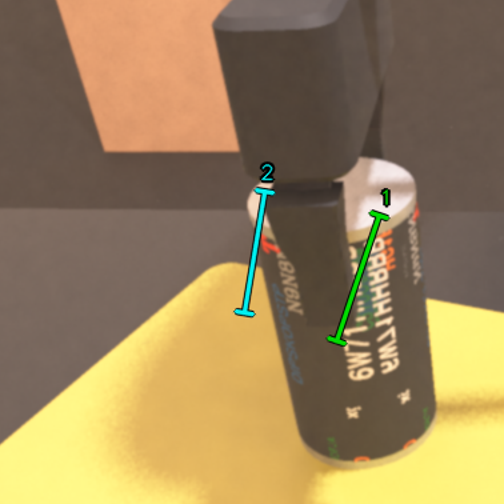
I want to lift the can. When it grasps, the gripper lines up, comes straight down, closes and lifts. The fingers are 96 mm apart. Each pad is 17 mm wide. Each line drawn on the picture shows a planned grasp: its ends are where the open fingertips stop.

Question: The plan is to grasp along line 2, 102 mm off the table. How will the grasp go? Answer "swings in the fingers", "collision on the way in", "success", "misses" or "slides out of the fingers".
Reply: slides out of the fingers
